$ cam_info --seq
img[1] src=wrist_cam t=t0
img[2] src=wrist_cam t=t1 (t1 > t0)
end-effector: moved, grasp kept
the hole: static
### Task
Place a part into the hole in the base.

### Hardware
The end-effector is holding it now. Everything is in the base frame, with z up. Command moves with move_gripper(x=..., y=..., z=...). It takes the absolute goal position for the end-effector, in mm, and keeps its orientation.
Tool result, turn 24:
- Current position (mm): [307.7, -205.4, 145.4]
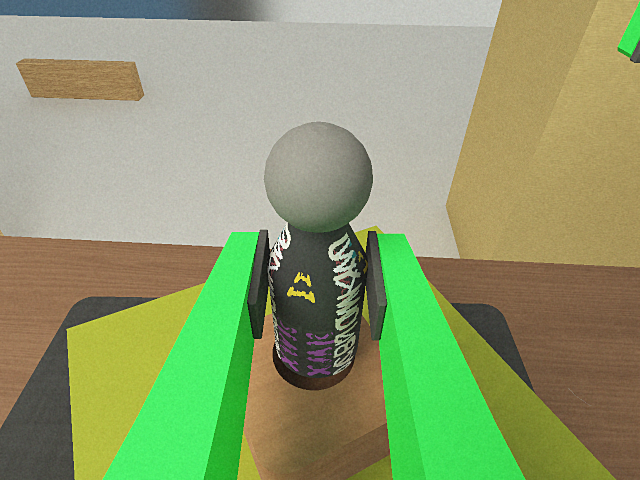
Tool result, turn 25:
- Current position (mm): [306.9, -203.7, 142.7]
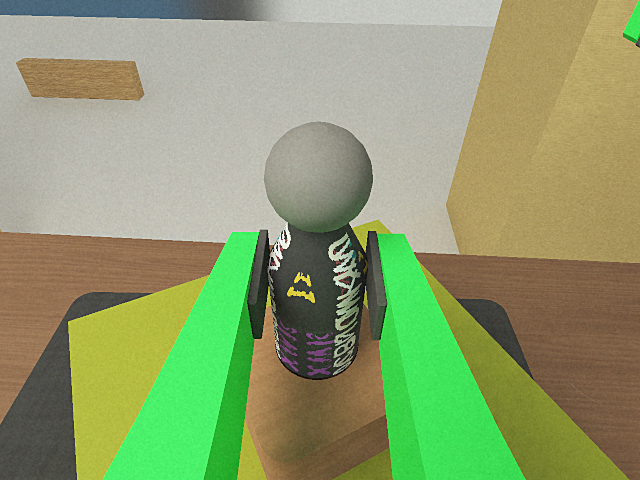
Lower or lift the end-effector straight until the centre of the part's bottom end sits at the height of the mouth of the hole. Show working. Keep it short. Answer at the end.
Now at [306.9, -203.7, 142.7]
Move by [0.0, 0.0, -0.2]
x: 306.9 + 0.0 = 306.9
y: -203.7 + 0.0 = -203.7
z: 142.7 - 0.2 = 142.5
Answer: move_gripper(x=306.9, y=-203.7, z=142.5)
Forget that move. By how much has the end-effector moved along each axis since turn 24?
[-0.8, 1.7, -2.7]
